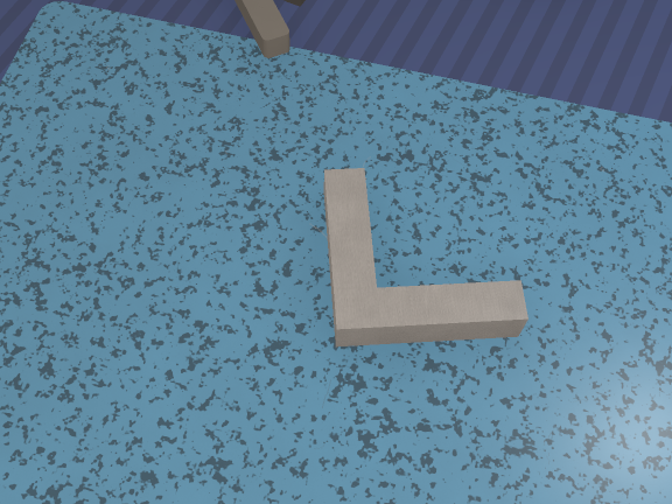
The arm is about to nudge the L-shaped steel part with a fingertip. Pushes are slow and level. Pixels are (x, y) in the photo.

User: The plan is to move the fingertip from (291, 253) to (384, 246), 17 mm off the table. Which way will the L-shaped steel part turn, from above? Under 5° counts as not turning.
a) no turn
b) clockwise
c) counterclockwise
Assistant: b
